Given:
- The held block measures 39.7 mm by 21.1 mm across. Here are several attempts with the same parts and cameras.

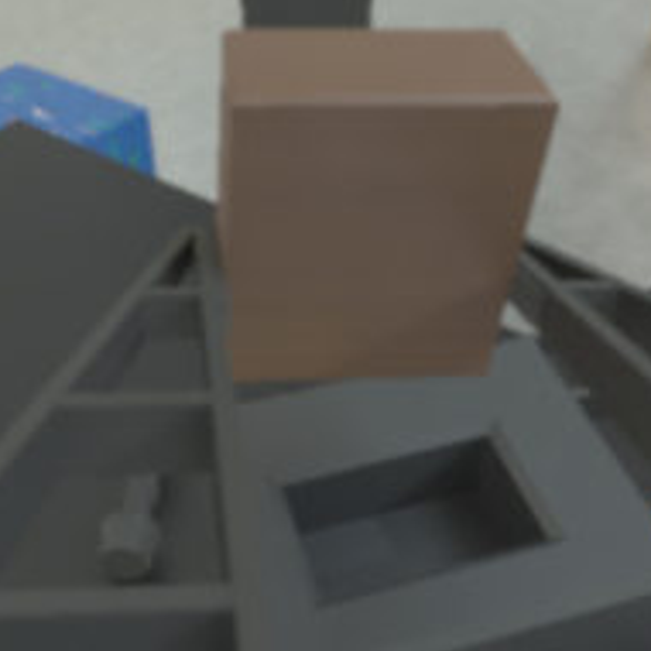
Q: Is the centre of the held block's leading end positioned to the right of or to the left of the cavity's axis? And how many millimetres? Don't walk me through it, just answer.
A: left, 14.1 mm
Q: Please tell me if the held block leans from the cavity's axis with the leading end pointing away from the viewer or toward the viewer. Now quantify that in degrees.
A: toward, 7°
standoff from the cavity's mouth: 33.9 mm

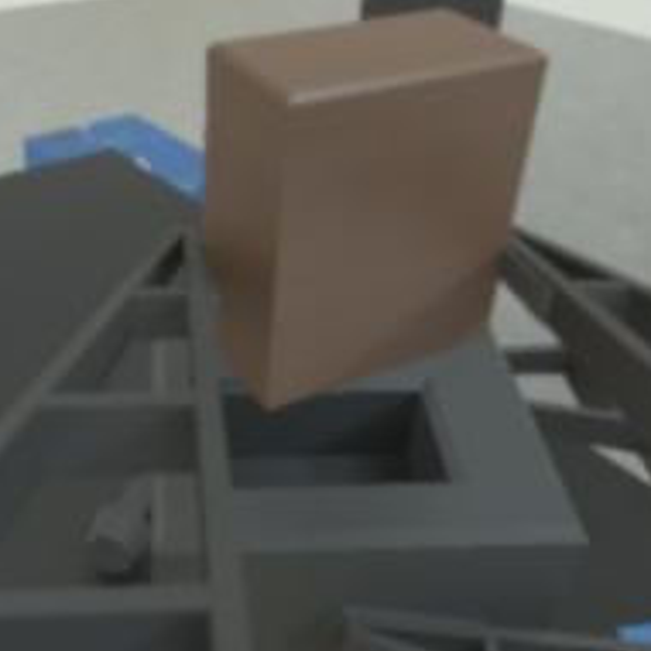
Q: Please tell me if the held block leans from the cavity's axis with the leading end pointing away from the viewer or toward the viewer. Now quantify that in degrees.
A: toward, 5°
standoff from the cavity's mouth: 30.4 mm

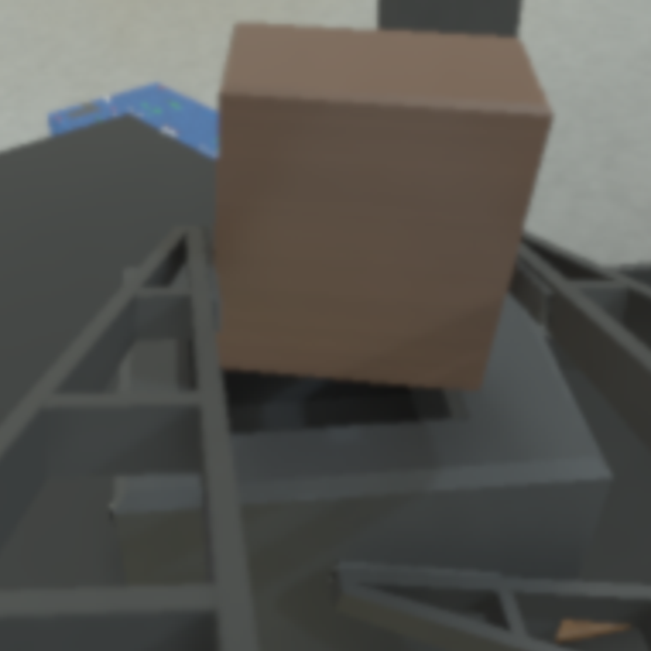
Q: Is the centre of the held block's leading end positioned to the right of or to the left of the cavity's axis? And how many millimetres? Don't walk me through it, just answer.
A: right, 4.6 mm
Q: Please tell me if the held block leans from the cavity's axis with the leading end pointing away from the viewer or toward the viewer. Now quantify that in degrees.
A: toward, 2°
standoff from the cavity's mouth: 7.3 mm

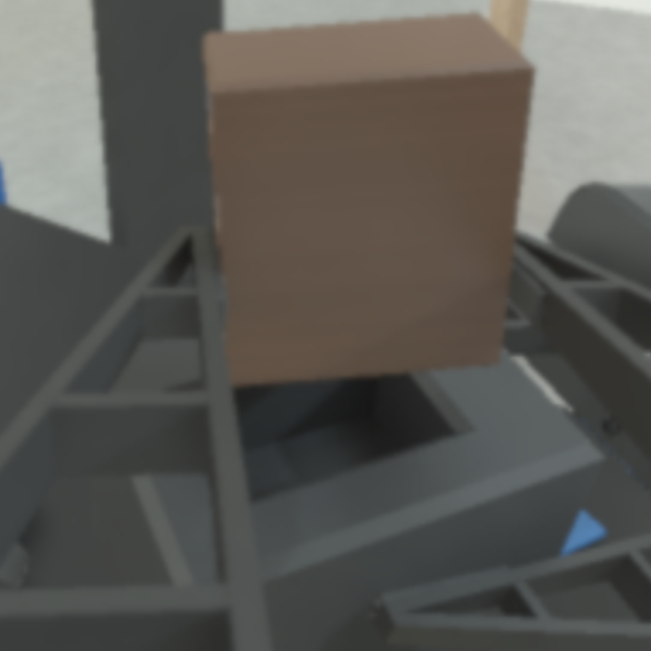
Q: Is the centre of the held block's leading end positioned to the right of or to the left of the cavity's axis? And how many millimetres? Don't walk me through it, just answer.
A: right, 3.7 mm
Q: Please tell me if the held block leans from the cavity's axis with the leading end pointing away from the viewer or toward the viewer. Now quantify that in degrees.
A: toward, 5°
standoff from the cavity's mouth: 14.8 mm
